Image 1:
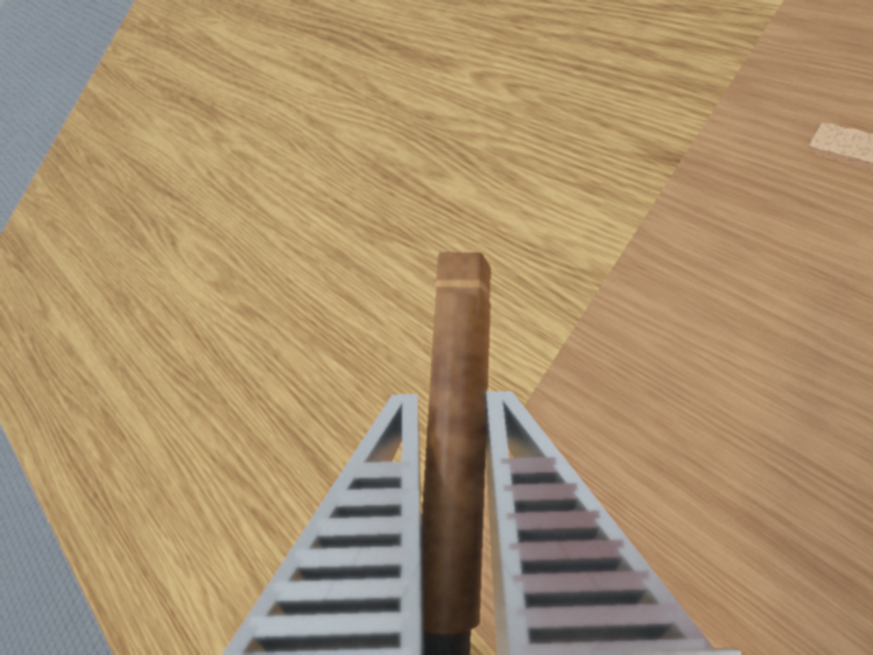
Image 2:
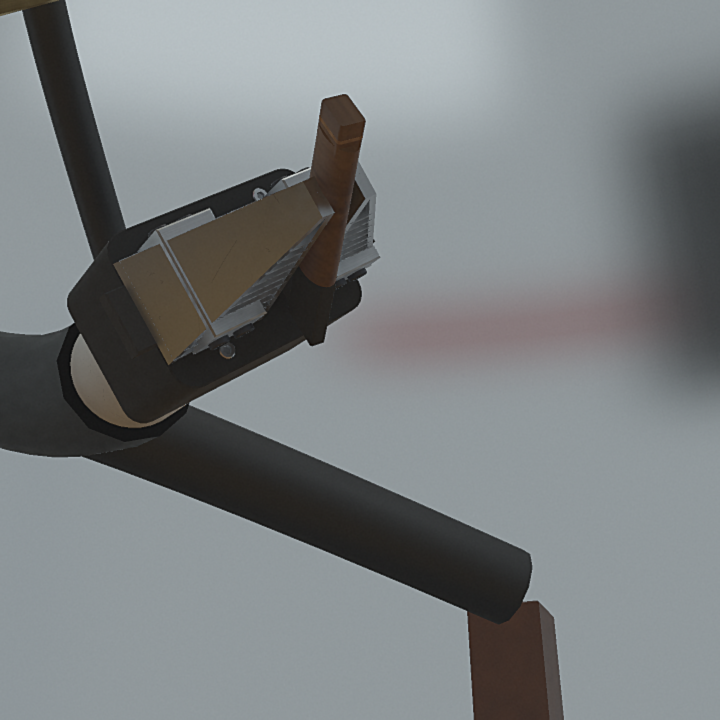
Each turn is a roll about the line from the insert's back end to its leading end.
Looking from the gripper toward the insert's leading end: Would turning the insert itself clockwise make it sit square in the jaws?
yes
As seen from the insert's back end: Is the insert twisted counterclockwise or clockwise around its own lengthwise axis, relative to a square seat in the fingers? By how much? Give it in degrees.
counterclockwise, 12 deg
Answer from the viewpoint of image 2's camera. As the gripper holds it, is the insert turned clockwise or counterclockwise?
clockwise
